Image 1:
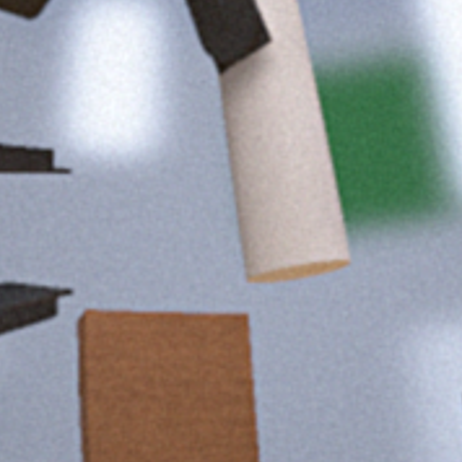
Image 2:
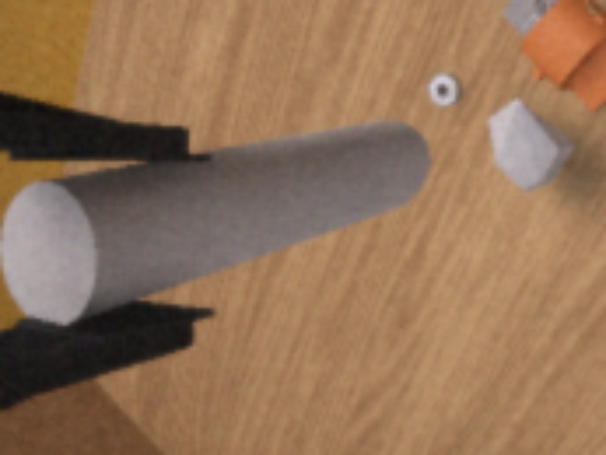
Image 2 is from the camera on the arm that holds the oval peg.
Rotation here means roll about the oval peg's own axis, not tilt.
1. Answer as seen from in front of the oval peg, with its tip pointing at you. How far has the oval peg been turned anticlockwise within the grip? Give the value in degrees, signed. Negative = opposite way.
-21
